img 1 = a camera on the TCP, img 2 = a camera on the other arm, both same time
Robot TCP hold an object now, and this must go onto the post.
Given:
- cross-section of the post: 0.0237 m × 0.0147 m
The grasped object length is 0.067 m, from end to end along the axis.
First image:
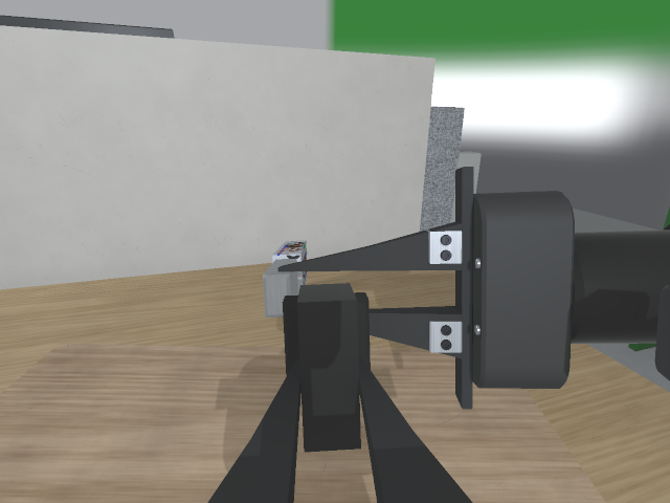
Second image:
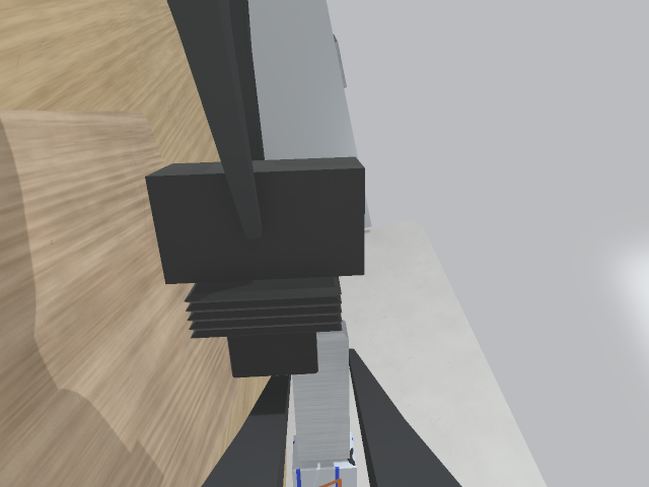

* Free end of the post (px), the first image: (277, 296)
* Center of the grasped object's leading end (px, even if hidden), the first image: (325, 324)
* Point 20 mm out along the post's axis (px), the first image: (272, 306)
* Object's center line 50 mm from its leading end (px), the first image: (328, 360)
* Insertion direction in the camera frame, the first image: [-0.03, -0.12, 0.99]
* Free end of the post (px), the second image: (318, 327)
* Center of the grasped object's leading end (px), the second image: (277, 357)
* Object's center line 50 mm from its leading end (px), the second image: (265, 221)
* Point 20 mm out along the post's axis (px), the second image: (316, 283)
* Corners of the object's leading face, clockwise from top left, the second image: (241, 343), (317, 339), (318, 374), (231, 378)
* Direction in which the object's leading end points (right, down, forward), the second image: [0.03, 0.94, 0.35]
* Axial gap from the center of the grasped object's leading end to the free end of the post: 4.4 mm
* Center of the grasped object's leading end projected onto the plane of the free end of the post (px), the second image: (278, 368)
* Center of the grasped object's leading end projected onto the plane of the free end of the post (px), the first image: (325, 321)

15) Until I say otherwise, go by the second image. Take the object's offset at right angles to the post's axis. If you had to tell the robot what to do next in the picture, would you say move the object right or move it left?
I'd say move it right.

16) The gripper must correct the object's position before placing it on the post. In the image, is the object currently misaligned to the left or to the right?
To the left

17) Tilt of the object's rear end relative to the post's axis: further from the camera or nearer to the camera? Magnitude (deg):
Nearer, 0.6°

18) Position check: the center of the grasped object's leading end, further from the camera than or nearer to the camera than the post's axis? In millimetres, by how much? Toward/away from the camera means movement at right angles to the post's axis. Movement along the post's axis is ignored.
Nearer, 24.9 mm

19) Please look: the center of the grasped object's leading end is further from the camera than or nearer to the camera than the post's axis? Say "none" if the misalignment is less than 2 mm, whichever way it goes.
Nearer

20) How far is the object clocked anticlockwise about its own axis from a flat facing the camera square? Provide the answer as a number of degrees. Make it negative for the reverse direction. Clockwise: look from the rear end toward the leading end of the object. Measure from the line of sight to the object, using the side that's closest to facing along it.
-7.2
